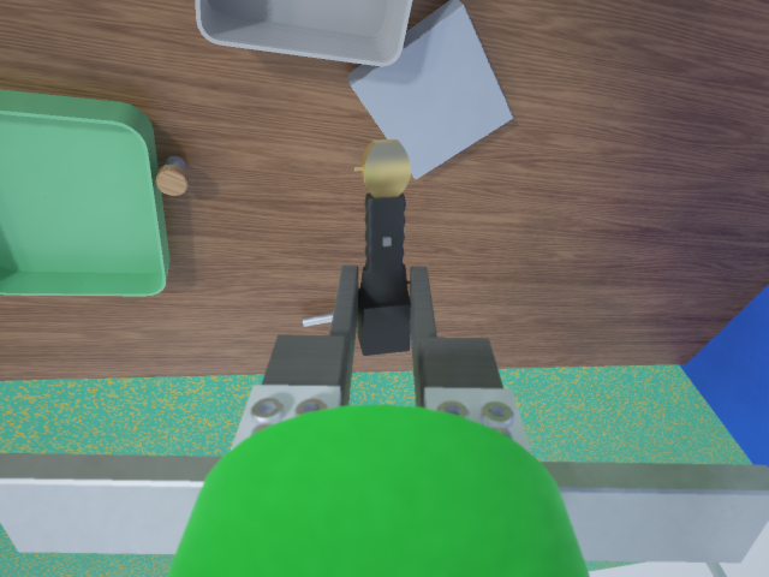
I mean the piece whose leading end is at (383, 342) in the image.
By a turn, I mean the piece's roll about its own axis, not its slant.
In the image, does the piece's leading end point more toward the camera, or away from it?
Away
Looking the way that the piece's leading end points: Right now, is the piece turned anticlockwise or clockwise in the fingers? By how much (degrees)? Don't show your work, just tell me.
Anticlockwise, 11.8 deg
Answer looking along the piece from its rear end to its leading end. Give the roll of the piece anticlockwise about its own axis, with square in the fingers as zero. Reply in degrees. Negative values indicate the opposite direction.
11.8
